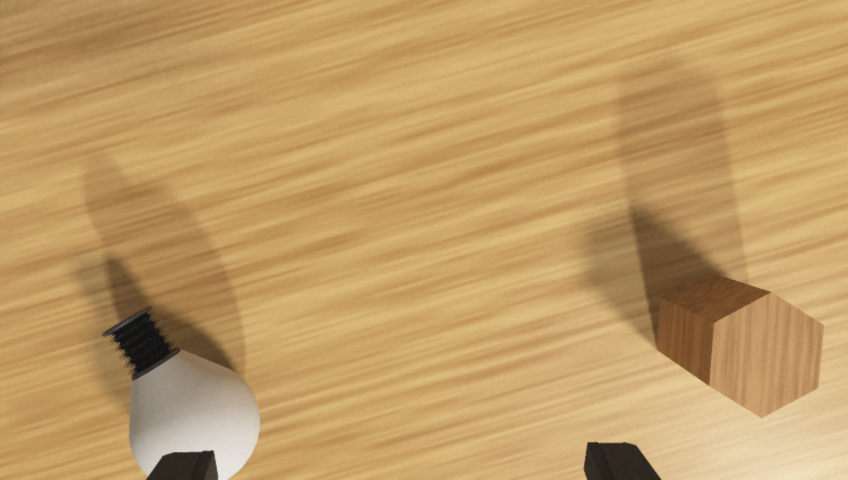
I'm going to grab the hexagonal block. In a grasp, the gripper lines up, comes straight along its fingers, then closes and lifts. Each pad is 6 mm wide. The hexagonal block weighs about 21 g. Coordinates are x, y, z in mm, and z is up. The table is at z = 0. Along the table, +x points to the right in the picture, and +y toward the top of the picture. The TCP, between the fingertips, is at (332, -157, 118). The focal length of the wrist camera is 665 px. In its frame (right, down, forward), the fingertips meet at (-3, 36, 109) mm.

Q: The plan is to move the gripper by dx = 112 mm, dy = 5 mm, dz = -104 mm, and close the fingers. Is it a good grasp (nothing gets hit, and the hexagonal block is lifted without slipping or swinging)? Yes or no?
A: Yes
